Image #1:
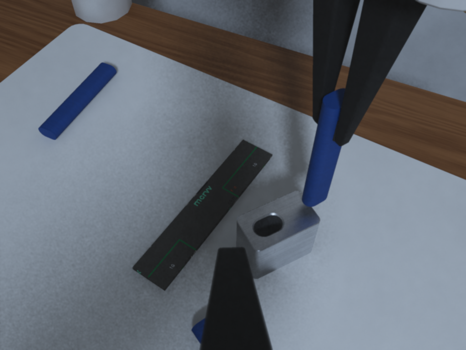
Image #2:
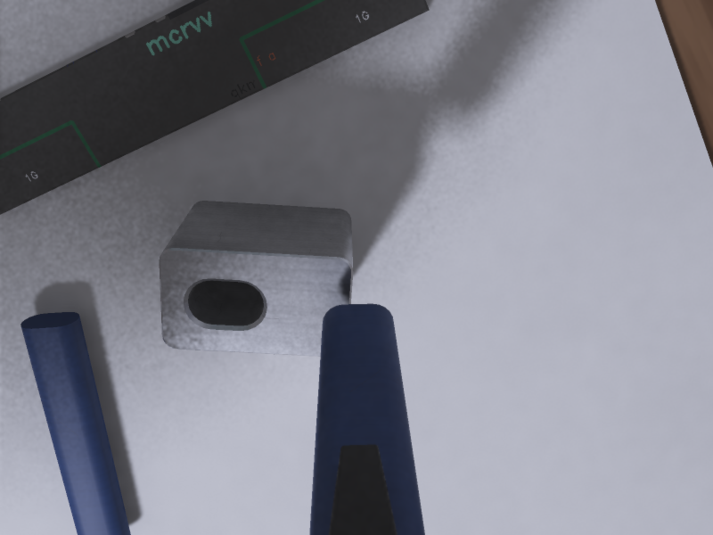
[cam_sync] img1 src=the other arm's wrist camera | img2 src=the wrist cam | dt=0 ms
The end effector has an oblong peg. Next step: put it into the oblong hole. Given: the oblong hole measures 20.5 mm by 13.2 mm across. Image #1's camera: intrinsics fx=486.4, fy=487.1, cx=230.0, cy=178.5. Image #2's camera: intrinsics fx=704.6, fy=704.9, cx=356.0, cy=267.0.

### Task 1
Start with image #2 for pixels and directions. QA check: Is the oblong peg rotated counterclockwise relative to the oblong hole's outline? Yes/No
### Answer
Yes

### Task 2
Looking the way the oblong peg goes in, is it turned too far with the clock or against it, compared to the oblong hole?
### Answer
Against it

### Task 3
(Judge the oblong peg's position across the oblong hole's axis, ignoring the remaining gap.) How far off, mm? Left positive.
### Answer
-35.5 mm

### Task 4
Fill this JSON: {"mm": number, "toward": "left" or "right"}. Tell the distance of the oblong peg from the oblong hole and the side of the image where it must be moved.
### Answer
{"mm": 35.5, "toward": "left"}
